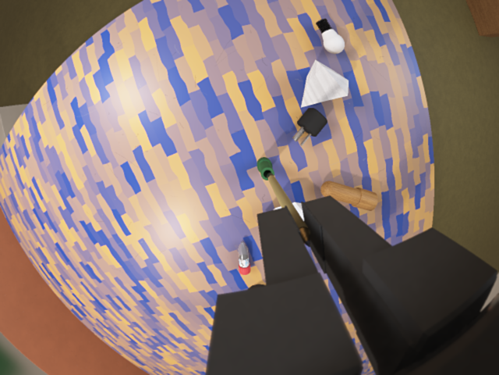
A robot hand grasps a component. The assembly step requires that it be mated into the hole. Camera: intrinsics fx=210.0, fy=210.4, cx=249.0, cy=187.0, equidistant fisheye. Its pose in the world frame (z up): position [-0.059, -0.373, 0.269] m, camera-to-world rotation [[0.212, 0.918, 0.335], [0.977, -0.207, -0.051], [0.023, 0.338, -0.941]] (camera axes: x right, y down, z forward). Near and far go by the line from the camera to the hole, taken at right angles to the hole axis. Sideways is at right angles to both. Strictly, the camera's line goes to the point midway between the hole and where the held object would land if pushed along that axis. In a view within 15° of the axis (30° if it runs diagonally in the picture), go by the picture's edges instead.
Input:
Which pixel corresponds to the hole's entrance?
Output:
(267, 174)

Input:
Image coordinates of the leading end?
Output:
(270, 176)

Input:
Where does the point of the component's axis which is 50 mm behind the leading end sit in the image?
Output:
(276, 187)

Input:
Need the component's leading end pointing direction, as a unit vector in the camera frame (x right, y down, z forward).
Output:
[-0.02, -0.25, 0.97]

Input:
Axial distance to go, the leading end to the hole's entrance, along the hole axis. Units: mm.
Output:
Unclear from this far: roughly 0 to 13 mm. A closer look would settle it.

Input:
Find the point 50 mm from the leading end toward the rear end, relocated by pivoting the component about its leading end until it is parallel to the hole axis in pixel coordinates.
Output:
(276, 193)

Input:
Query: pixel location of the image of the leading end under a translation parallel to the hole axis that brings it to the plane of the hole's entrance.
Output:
(269, 173)

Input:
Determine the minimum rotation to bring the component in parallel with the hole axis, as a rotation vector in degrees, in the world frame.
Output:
[1, 5, 0]

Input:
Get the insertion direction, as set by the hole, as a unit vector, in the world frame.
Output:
[0.00, 0.00, -1.00]

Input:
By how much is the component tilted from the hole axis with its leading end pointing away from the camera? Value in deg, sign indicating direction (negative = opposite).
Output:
5.2

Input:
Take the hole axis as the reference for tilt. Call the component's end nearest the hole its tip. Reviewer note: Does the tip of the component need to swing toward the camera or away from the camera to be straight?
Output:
The tip needs to swing 5.2° toward the camera.

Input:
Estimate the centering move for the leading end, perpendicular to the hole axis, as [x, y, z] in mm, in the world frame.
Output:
[0.0, -1.7, 0.0]
